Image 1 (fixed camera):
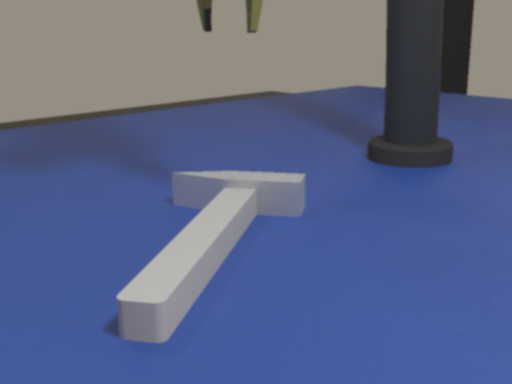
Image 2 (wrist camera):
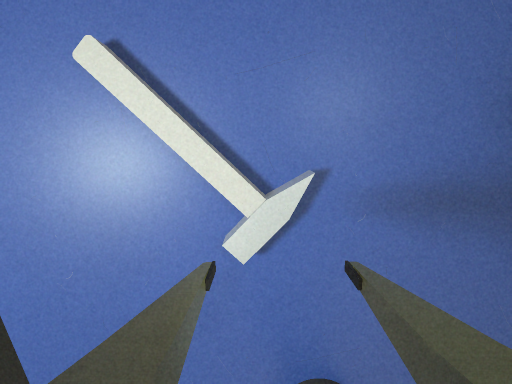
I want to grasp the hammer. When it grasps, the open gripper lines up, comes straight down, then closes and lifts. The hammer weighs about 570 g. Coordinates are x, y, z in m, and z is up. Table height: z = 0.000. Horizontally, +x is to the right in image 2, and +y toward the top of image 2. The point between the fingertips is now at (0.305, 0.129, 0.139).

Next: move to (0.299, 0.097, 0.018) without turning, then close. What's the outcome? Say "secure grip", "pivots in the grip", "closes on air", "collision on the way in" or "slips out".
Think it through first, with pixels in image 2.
Open fingertips: (231, 238) and (295, 238)
Their height above the table: 0.018 m
Way in: a finger hits the hammer at (230, 244).
Answer: collision on the way in
